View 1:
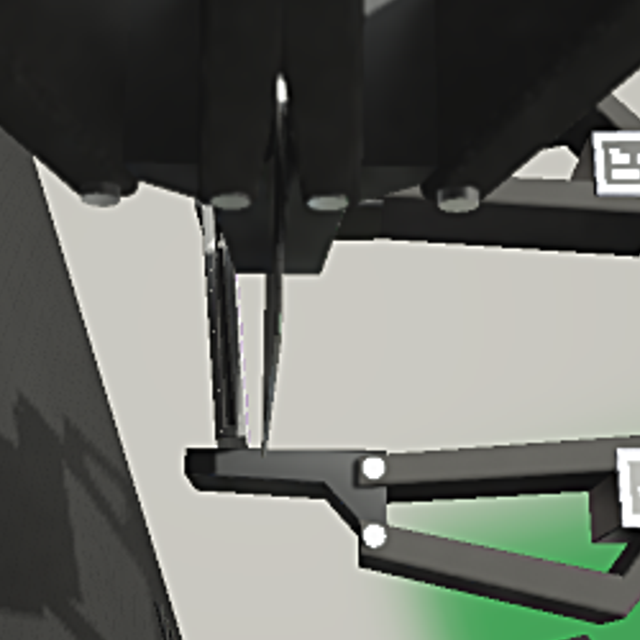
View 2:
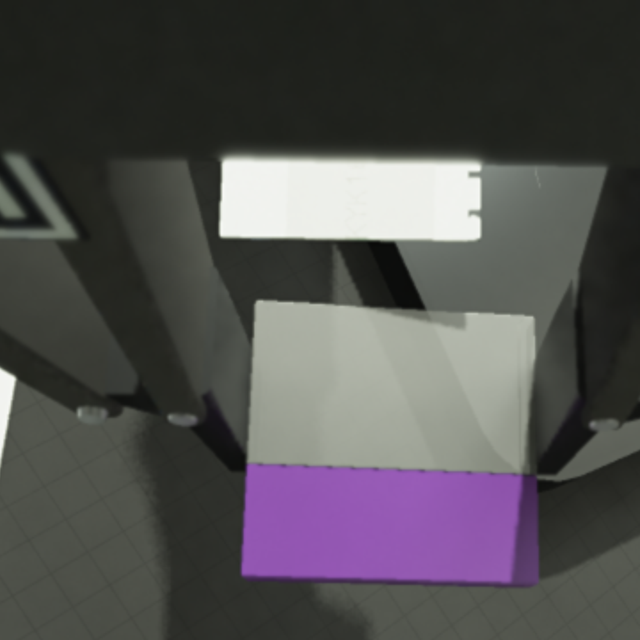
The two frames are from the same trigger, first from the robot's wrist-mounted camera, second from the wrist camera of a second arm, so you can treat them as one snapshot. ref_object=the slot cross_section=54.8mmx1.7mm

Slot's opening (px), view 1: (222, 308)
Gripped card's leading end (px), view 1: (265, 334)
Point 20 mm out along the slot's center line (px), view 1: (217, 278)
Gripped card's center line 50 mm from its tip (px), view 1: (273, 248)
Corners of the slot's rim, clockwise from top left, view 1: (211, 202), (218, 201), (233, 422), (226, 423)
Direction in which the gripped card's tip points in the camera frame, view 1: [-0.02, 0.31, 0.95]
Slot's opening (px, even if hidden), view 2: (395, 314)
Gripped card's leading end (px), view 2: (350, 239)
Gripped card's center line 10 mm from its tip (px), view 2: (351, 194)
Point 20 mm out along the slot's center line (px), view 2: (397, 230)
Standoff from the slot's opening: 11.9 mm
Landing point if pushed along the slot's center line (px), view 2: (348, 292)
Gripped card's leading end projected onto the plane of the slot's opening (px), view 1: (266, 350)
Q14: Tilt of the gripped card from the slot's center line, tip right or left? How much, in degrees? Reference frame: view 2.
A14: 0°
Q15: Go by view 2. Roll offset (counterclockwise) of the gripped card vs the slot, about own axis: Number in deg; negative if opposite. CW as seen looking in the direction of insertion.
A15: -5
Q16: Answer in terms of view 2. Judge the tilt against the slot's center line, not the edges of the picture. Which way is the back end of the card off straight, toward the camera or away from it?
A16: Toward the camera, by 2°.
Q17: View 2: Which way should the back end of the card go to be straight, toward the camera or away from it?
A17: Away from the camera, by 2°.
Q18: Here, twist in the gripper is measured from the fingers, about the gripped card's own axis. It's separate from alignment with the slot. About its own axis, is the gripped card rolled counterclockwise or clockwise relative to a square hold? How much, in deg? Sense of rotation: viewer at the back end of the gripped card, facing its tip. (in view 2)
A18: 0°
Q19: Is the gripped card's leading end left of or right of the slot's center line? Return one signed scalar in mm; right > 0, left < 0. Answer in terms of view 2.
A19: -10.1
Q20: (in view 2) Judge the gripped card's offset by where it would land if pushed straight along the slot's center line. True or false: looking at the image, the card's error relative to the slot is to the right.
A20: False
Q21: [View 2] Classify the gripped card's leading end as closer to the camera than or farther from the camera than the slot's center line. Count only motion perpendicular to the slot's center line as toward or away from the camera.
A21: Closer
